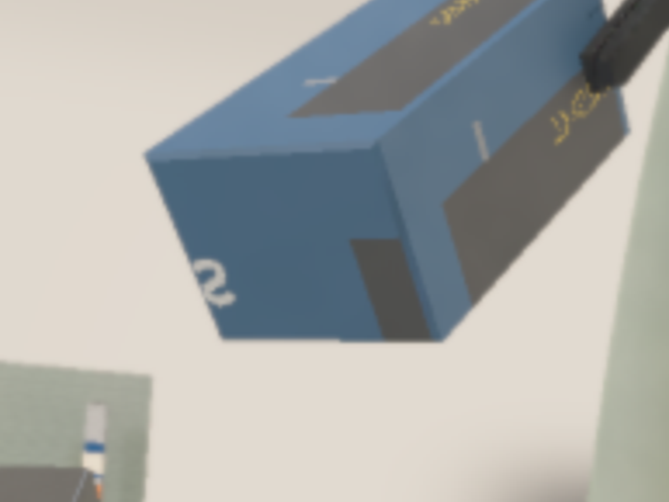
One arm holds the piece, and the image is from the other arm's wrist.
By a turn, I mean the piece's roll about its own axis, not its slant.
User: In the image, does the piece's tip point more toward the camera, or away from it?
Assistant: toward
